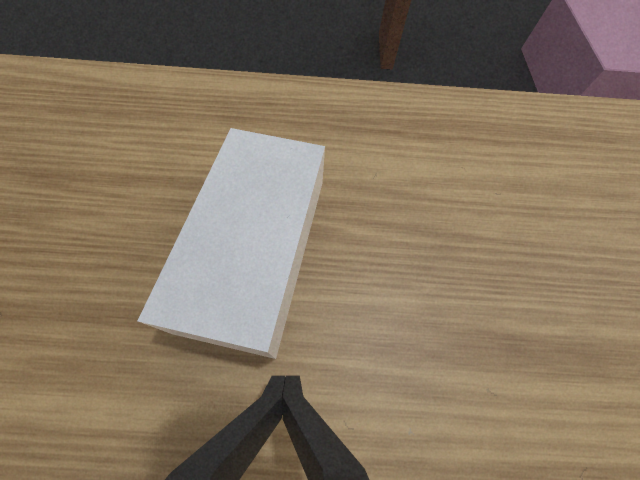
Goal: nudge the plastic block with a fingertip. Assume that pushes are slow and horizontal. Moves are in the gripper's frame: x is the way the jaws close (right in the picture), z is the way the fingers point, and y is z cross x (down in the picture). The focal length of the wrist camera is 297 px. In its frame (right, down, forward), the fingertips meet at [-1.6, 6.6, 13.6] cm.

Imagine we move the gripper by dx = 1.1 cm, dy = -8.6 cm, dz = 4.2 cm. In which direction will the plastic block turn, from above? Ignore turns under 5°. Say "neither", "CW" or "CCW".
neither

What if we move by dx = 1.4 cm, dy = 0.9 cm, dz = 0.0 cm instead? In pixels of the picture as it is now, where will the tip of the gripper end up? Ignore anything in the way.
[315, 405]

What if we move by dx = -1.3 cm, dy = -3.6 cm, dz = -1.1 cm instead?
[252, 312]
